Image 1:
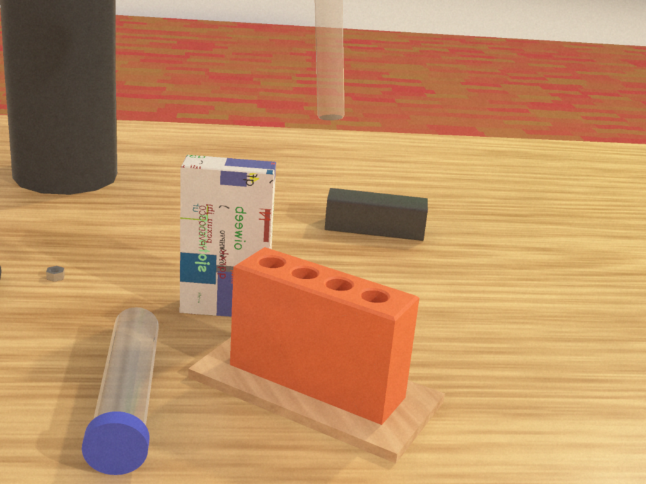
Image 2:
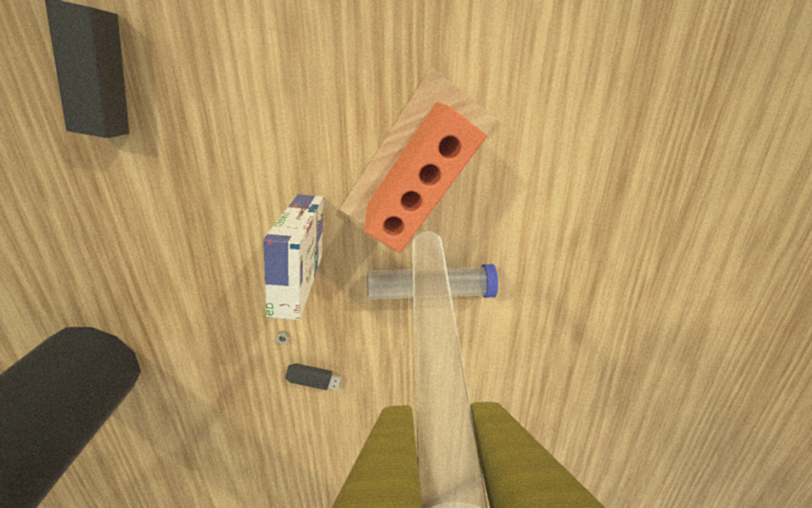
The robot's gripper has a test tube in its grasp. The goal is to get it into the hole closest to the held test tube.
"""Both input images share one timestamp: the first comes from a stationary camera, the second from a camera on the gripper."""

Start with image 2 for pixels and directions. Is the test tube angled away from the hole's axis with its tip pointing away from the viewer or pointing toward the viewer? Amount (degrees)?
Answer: Toward, 4°

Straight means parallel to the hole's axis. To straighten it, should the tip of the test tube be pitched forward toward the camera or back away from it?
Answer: The tip should be pitched back away from the camera.

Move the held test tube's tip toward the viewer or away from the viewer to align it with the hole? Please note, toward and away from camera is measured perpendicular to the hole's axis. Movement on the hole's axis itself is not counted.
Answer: Away

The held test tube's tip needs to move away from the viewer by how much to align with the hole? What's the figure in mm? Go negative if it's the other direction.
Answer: +5.9

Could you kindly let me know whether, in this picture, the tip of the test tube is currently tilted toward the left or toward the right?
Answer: The tip is tilted toward the right.

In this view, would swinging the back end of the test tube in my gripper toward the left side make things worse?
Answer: Yes

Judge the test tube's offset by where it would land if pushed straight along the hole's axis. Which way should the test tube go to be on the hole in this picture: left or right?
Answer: left
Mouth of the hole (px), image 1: (304, 272)
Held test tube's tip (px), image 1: (331, 117)
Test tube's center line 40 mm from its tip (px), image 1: (329, 22)
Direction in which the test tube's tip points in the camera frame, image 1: [0.02, 0.93, 0.38]
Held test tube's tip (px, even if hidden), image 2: (427, 243)
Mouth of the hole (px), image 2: (411, 201)
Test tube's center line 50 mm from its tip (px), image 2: (435, 331)
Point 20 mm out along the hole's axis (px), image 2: (413, 212)
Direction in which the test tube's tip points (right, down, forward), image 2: [0.00, -0.50, 0.87]
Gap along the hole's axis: 75.9 mm
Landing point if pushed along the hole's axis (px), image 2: (412, 191)
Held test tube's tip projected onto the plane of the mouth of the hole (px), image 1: (318, 273)

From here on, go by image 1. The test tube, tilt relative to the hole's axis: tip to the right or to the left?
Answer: Right
